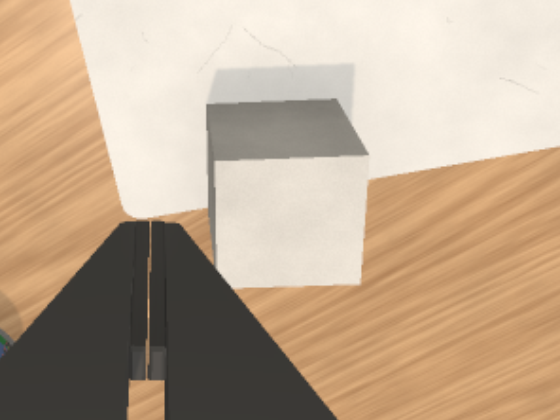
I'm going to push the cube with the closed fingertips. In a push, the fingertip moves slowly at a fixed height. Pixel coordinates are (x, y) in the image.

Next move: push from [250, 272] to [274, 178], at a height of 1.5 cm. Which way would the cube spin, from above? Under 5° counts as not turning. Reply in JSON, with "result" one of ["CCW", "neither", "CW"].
{"result": "neither"}
